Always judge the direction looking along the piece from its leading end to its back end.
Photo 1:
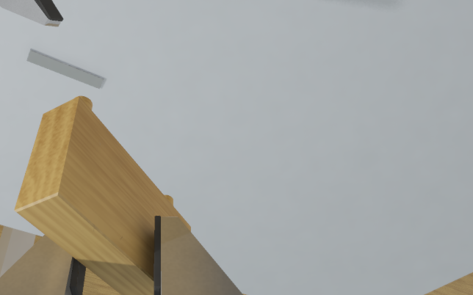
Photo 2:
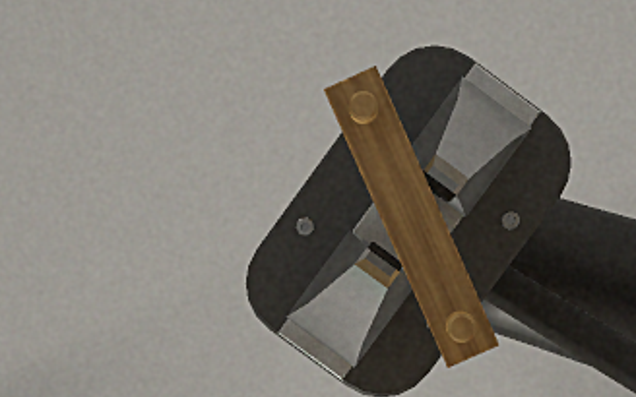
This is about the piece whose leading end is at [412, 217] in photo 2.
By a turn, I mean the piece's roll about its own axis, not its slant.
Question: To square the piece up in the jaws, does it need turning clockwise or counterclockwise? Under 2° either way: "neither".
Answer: counterclockwise
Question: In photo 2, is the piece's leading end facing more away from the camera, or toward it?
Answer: toward
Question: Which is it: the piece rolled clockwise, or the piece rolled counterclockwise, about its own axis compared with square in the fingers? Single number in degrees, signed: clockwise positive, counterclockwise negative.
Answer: 30
